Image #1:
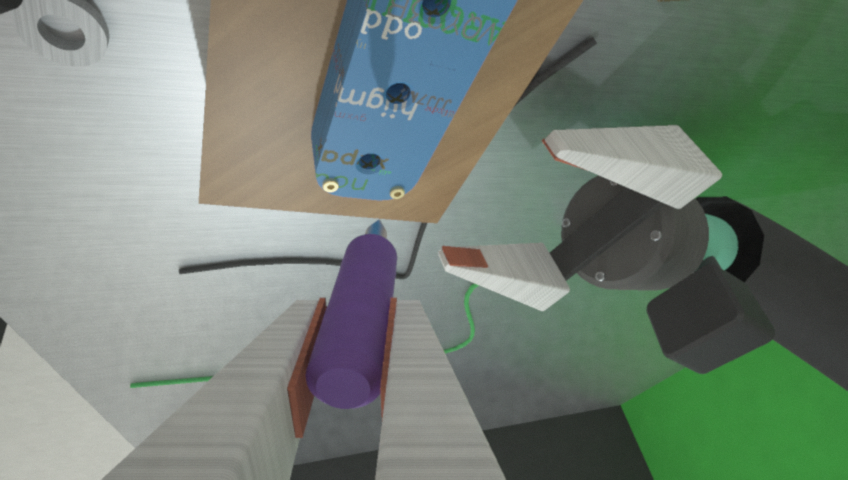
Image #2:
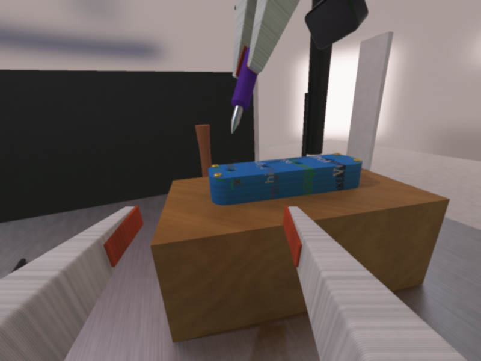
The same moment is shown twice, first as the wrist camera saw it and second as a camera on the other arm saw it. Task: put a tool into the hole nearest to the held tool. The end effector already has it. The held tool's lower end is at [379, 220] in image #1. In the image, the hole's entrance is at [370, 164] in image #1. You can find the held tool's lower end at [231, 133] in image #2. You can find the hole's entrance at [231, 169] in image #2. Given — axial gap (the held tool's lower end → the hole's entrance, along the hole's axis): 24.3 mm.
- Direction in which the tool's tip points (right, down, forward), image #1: [0.00, -0.44, 0.90]
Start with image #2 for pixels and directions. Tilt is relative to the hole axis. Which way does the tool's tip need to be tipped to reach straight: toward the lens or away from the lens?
Away from the lens, by 26°.
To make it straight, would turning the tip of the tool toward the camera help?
No
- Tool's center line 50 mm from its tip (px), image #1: [354, 334]
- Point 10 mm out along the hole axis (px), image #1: [375, 188]
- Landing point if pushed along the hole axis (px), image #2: [234, 168]
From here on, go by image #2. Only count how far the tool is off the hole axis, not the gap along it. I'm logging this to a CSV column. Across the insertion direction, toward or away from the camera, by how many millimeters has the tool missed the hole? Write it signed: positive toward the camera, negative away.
-2
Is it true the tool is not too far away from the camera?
No
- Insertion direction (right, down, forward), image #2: [0.05, 0.94, 0.33]
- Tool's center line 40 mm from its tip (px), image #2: [246, 80]
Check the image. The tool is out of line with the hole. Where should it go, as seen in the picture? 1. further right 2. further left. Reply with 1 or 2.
2
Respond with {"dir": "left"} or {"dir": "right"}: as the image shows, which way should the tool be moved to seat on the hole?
{"dir": "left"}
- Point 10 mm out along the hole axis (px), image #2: [230, 155]
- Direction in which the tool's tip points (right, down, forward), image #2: [-0.26, 0.96, -0.12]
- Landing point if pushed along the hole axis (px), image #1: [365, 157]
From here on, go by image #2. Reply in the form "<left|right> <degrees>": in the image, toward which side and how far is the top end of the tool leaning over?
right 19
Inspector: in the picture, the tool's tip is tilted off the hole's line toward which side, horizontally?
Left
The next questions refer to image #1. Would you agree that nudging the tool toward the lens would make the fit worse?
Yes
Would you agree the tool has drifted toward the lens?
Yes
